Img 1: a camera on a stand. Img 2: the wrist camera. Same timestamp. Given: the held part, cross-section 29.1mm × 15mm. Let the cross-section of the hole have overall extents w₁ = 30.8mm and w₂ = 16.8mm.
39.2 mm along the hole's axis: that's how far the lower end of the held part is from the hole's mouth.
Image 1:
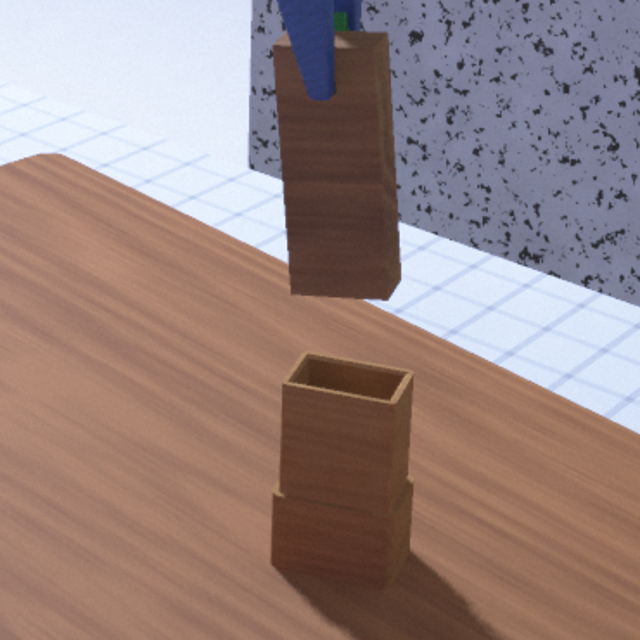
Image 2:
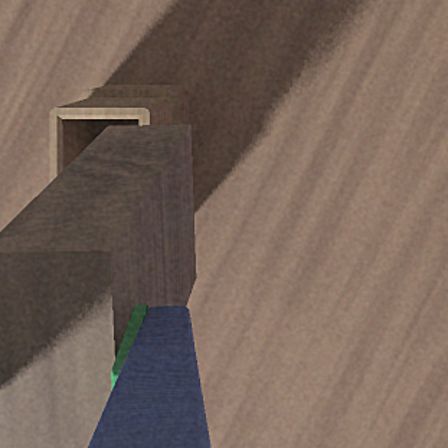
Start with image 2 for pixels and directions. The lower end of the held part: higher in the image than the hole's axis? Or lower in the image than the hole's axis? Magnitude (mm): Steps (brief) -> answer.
Tip at (152, 202), hole at (100, 189)
Gap along the axis ≈ 39.2 mm
Pushed straight in, it lands at (177, 175)
Its miss has a component of 14.0 px toward the top of the picture
Scale that way ≈ 4.52 px/mm
Offset = 14.0 / 4.52 = 3.1 mm
=> higher, 3.1 mm
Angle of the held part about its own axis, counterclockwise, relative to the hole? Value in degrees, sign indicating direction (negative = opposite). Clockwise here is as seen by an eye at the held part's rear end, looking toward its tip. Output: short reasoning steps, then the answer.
Across its tip, its midline runs from (112, 203) to (193, 201)
Matched to the hole, that would run from (112, 202) to (193, 202)
So it's rolled about 1° counterclockwise
=> 1
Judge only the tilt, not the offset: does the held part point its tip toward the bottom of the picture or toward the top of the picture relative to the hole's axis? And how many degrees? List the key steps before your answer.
Tip at (152, 202)
50 mm back along its center line: (96, 297)
If it were straight, that would be at (102, 258)
The difference has a component of 39.5 px toward the bottom of the picture
At about 7.18 px/mm, that's 39.5 / 7.18 = 5.5 mm
Its rear end leans asin(5.5 / 50) = 6° that way, so its tip points toward the top of the picture
=> up, 6°
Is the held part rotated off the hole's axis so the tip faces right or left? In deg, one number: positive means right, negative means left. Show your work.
Tip at (152, 202)
50 mm back along its center line: (96, 297)
If it were straight, that would be at (102, 258)
The difference has a component of 7.1 px left
At about 7.24 px/mm, that's 7.1 / 7.24 = 1.0 mm
Its rear end leans asin(1.0 / 50) = 1° that way, so its tip points right
=> 1
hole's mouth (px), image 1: (348, 376)
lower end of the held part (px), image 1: (346, 287)
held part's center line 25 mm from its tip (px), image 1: (341, 206)
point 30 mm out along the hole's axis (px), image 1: (352, 288)
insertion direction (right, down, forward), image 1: [-0.05, 0.92, 0.38]
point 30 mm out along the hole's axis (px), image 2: (70, 211)
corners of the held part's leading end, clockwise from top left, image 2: (108, 125), (190, 124), (196, 277), (115, 279)
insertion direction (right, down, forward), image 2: [-0.01, -0.02, 1.00]
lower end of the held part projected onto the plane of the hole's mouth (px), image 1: (341, 405)
